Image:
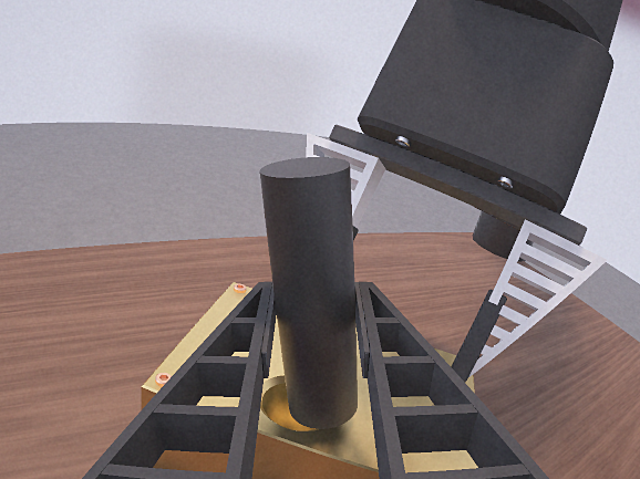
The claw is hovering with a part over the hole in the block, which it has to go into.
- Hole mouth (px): (297, 401)
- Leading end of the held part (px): (323, 405)
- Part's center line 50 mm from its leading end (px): (312, 264)
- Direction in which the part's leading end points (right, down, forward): [0.07, 0.87, 0.48]
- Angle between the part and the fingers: 91.7°
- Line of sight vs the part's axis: 48.3°
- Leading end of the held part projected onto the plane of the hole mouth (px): (320, 412)
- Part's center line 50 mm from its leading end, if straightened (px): (367, 270)

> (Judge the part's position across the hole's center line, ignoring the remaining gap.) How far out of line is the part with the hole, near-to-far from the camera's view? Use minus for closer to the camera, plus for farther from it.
-2 mm

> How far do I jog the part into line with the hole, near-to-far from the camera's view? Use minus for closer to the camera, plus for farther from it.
+2 mm

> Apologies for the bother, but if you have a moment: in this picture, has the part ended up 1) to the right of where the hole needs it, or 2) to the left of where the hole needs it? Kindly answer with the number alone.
1

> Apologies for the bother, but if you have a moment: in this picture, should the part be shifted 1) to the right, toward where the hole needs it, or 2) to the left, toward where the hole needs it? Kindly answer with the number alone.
2

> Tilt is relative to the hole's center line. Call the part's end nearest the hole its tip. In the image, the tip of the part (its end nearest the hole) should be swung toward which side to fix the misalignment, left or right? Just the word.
left

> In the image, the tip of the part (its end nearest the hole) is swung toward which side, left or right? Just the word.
right
